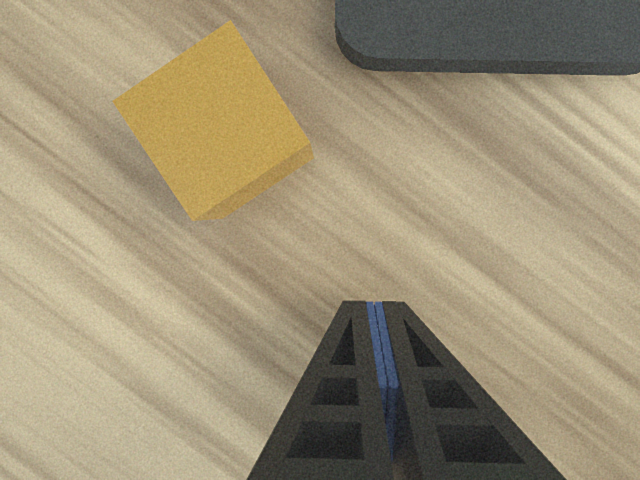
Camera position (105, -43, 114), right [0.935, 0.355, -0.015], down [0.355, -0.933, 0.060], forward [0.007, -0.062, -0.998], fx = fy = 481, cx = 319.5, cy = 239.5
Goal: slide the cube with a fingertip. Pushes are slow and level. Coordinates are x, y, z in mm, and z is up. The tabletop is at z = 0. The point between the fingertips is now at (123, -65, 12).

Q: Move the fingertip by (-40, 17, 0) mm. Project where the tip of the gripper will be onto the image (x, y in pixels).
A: (223, 194)

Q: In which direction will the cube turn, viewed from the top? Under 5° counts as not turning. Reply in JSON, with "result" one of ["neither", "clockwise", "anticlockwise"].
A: {"result": "clockwise"}
